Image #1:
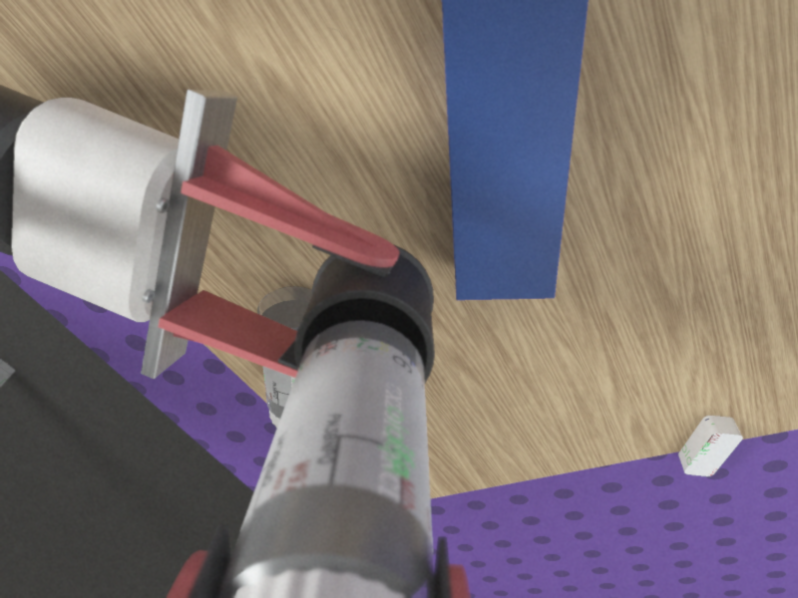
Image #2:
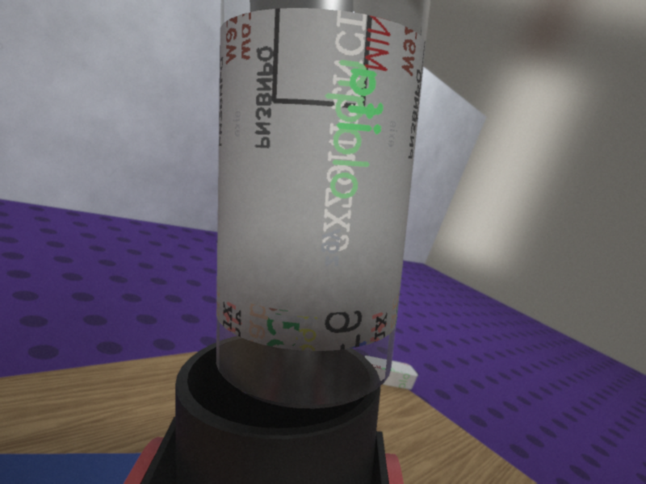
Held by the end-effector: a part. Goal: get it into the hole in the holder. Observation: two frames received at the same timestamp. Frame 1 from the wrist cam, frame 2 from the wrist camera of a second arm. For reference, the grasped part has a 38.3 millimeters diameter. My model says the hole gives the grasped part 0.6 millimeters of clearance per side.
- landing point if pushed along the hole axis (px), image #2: x=303, y=370
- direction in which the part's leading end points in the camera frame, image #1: [0.01, -0.43, 0.90]
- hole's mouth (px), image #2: x=280, y=371
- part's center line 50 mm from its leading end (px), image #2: x=317, y=132
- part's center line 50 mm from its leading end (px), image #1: x=345, y=493
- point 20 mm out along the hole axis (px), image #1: x=358, y=392

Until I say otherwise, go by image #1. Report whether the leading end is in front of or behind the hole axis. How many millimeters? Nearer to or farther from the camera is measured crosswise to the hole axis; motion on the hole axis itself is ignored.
behind, 5.1 mm
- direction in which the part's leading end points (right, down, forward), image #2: [-0.06, 0.98, 0.20]
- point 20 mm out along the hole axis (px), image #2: x=285, y=285
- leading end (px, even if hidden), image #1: x=362, y=371

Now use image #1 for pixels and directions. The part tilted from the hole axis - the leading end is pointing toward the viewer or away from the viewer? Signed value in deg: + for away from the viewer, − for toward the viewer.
0
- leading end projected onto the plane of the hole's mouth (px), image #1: x=363, y=368
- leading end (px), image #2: x=304, y=363
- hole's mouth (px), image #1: x=364, y=355
